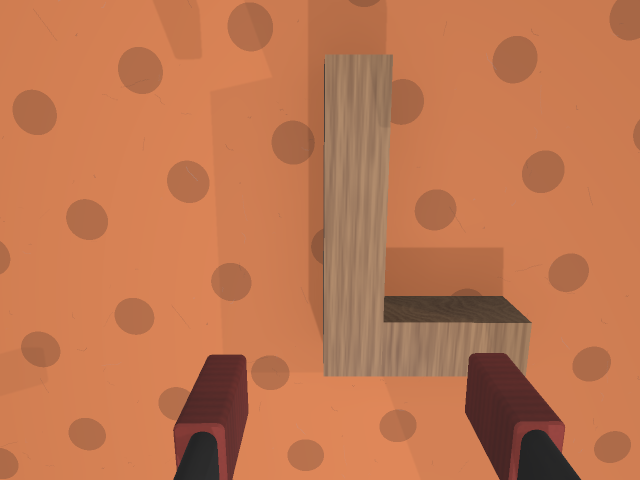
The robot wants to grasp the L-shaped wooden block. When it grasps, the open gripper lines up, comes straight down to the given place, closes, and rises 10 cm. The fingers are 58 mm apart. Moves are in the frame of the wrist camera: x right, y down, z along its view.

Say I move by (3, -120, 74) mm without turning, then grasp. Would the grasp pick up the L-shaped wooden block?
Yes

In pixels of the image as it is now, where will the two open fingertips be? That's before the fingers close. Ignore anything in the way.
(282, 47) and (420, 47)

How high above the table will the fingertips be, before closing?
18 mm
